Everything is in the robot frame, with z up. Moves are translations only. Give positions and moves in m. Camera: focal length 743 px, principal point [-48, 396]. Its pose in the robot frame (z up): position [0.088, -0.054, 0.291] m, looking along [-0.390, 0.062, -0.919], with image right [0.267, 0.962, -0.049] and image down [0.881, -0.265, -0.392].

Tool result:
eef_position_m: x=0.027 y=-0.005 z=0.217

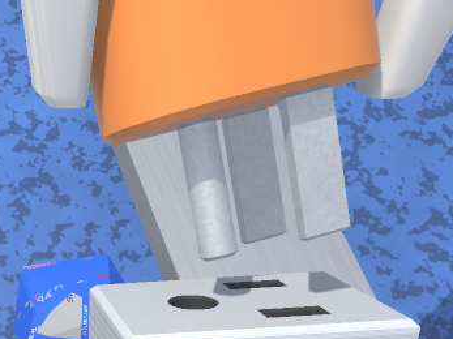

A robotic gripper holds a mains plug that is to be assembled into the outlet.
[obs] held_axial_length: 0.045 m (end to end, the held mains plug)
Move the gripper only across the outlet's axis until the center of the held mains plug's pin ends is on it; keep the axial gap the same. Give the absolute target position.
x=0.027 y=-0.007 z=0.217
